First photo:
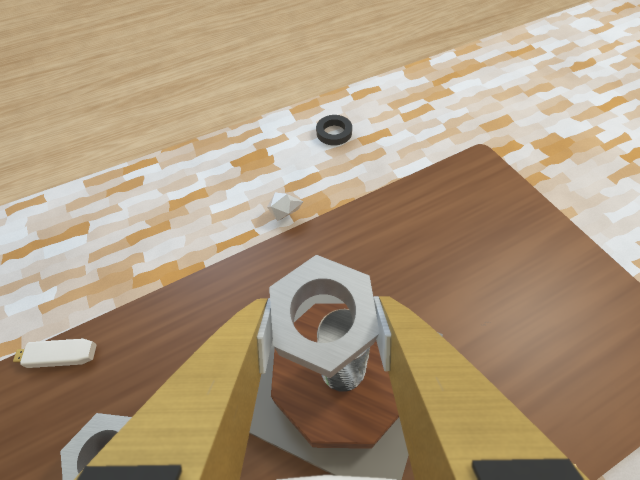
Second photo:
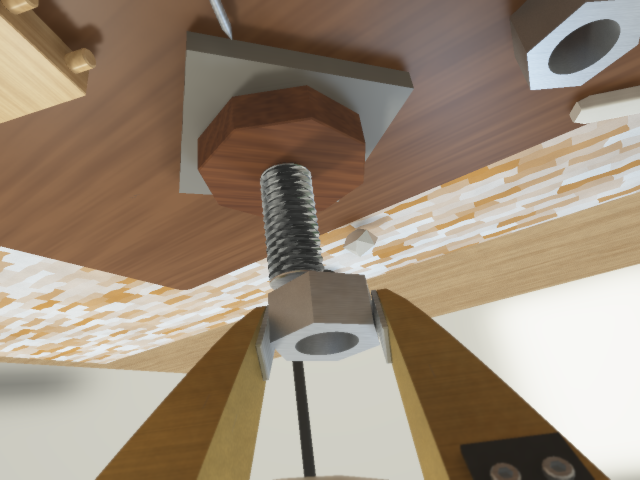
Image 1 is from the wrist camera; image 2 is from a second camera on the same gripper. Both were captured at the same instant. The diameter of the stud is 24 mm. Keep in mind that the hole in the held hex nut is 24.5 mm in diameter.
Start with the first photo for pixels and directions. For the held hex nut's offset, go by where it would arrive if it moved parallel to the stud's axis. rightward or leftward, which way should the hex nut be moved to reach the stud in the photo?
rightward
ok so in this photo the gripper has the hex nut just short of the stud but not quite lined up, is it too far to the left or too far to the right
too far to the left
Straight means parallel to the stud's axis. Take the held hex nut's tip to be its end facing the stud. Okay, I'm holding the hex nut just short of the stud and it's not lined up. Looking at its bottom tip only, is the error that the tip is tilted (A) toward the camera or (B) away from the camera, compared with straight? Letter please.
B
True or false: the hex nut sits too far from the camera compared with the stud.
True
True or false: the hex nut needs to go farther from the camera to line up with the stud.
False
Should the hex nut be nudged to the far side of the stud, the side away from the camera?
No
